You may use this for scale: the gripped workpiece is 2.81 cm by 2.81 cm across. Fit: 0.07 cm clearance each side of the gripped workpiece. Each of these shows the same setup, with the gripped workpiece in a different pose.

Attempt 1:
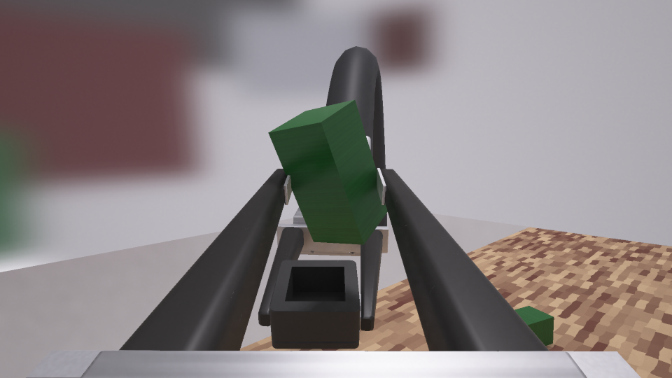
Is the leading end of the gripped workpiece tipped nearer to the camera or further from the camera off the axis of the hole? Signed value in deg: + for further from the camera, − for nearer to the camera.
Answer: 1

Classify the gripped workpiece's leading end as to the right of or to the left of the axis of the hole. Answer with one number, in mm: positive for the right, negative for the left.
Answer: 17.5

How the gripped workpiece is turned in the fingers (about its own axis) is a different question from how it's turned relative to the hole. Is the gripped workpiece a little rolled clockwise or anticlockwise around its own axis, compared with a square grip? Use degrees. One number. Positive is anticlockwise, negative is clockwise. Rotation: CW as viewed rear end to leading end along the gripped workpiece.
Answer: -31

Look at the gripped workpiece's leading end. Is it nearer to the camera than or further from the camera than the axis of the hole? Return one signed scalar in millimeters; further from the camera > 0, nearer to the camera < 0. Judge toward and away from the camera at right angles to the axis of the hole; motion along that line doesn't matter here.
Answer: -1.1

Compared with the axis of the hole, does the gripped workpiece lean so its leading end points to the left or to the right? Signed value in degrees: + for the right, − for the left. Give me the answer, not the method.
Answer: 19

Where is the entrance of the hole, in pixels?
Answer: (316, 282)

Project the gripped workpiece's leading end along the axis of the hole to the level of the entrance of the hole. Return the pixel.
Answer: (350, 284)

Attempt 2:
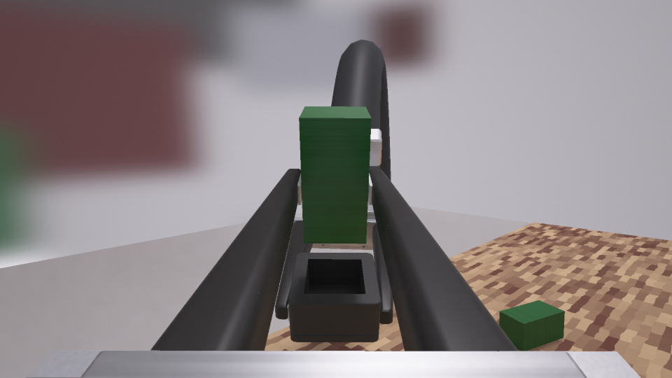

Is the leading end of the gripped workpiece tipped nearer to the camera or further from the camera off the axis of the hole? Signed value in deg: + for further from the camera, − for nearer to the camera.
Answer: 0

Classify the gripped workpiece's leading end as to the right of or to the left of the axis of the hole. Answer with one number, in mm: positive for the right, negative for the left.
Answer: 0.0

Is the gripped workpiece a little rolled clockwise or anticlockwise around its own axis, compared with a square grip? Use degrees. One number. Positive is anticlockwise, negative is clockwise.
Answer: 0

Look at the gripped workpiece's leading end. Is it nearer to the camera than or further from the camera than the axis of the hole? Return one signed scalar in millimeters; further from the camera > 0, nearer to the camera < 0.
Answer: 0.0

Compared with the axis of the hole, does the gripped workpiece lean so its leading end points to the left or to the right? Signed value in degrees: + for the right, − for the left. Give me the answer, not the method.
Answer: 0

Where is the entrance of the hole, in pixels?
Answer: (334, 275)

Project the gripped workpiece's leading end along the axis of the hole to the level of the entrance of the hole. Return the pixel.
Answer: (334, 275)

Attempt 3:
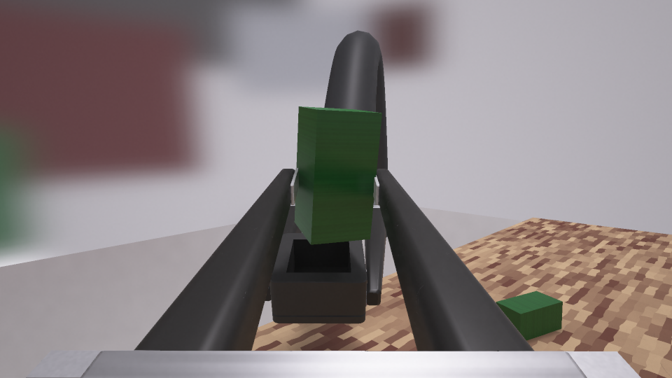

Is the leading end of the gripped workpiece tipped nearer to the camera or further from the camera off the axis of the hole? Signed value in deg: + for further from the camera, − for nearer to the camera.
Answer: -7

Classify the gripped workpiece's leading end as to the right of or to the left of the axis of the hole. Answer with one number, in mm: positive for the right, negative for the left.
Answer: 5.2

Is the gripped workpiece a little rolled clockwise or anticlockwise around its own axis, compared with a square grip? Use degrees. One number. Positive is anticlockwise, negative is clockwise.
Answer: 21

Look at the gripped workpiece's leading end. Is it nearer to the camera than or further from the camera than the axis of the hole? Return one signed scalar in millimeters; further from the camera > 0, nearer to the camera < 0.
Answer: -0.6

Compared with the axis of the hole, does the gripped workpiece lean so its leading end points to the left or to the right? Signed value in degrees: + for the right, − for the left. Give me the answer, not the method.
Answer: -4

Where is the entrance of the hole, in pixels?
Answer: (320, 254)

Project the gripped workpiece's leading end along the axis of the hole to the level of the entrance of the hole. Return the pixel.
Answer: (330, 255)

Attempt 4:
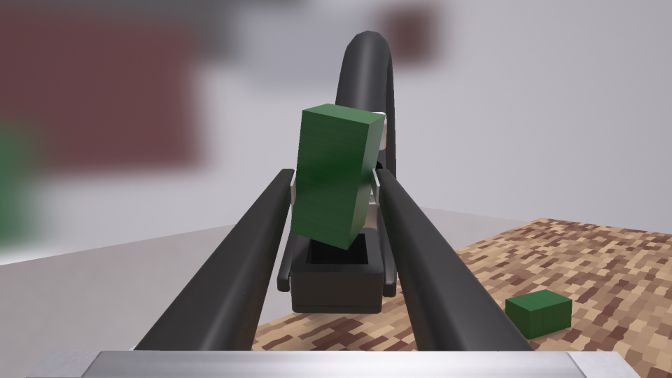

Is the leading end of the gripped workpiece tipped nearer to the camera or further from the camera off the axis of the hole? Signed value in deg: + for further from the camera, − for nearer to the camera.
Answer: 0

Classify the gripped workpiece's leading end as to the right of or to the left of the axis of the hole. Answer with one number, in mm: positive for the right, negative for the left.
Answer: -4.1

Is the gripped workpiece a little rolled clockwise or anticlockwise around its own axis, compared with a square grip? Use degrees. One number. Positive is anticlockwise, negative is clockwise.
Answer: -21

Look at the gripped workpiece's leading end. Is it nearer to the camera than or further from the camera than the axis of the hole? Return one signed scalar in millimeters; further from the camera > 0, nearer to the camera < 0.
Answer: -3.1

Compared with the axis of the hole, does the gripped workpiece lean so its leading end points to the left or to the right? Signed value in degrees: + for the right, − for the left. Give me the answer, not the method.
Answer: -8

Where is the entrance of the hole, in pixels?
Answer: (337, 247)

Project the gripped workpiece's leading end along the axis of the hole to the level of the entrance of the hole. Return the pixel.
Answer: (329, 250)

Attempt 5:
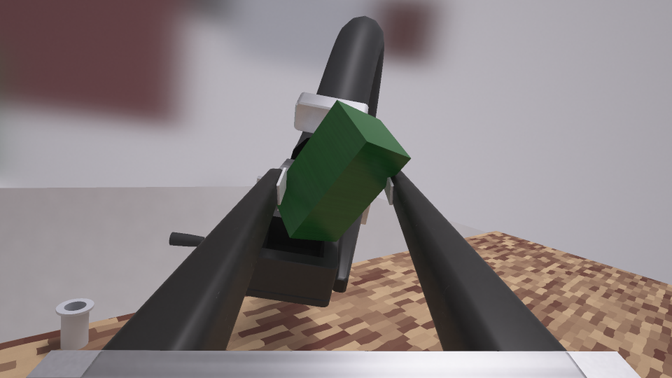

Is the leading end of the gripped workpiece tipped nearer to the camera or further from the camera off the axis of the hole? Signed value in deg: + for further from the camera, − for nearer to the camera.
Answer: 7

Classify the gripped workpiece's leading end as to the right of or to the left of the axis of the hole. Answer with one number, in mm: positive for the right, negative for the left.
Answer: 2.7

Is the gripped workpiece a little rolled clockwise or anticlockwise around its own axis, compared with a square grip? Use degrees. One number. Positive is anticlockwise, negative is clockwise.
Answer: 28

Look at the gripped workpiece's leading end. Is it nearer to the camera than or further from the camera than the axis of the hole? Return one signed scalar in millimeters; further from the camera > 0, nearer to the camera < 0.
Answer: 2.2

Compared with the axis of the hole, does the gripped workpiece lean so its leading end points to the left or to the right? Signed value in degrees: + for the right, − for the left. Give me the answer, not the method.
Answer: -23

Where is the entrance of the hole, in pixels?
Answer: (295, 235)

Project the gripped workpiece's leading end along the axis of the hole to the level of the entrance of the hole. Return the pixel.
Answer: (301, 233)
